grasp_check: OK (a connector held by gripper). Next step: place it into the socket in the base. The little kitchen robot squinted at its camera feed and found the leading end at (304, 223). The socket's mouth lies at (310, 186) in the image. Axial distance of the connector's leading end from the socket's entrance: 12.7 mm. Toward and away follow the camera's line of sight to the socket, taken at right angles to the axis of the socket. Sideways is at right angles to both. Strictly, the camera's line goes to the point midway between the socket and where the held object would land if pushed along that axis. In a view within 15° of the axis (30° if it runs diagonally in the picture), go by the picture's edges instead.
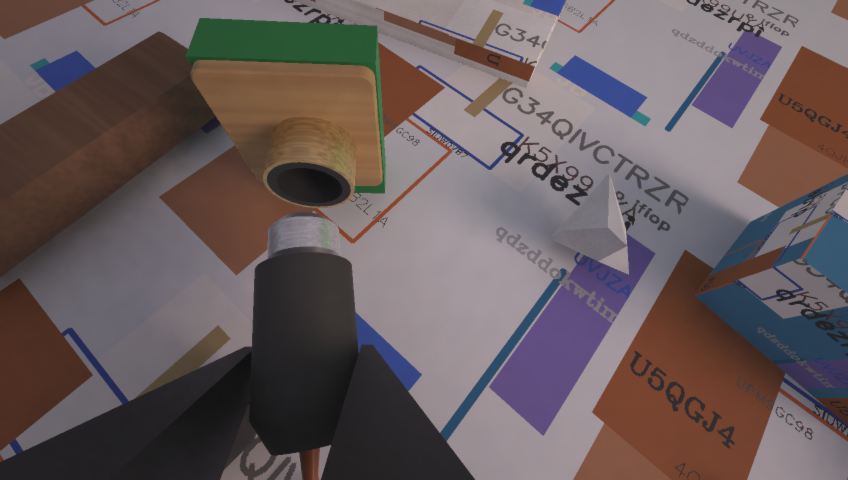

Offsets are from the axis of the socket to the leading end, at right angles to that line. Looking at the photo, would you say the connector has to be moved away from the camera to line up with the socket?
Yes
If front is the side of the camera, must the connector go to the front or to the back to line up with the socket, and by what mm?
To the back, 1 mm.
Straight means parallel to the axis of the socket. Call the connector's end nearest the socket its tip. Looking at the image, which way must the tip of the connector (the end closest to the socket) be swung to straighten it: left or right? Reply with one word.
right
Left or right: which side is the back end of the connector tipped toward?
Right
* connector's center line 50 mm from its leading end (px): (308, 419)
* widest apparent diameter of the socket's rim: 67 px
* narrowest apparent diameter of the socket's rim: 33 px
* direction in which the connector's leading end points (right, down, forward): [-0.15, -0.91, 0.38]
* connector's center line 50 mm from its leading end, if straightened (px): (278, 423)
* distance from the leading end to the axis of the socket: 1 mm
